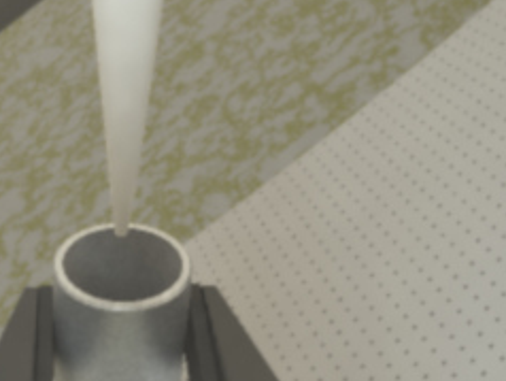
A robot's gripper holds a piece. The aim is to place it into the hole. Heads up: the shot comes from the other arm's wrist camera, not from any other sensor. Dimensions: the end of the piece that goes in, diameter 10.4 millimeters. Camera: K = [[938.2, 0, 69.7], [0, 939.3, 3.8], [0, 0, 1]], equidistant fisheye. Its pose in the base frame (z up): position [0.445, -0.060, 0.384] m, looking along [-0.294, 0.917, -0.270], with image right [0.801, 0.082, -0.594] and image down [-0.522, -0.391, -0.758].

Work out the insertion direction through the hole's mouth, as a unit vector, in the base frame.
[-0.59, 0.00, -0.81]
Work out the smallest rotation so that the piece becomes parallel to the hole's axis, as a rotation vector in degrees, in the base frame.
[0, 0, 0]
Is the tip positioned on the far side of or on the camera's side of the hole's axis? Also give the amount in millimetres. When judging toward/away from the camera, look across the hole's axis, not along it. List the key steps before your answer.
Tip at [121, 232], hole at [122, 262]
Gap along the axis ≈ 0.5 mm
Pushed straight in, it lands at [121, 234]
Its miss has a component of 28.2 px away from the camera
Scale that way ≈ 4.0 px/mm
Offset = 28.2 / 4.0 = 7.0 mm
Answer: 7.0 mm to the far side
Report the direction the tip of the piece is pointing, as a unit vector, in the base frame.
[-0.59, 0.00, -0.81]
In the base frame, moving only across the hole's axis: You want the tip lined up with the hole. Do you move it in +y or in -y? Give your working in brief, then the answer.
Move right ≈ 0.3 mm, along [0.81, 0.02, -0.59]
Move away from the camera ≈ -7.0 mm, along [-0.01, 1.00, 0.01]
y: 0.3 × 0.02 + -7.0 × 1.0 = -7.0 mm
Answer: -y
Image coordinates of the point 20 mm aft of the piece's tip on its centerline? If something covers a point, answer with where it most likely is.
[124, 121]
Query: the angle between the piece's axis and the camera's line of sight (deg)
53
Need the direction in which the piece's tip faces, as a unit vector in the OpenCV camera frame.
[0.00, 0.92, 0.39]
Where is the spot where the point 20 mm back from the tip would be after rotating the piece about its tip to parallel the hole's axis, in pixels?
[124, 121]
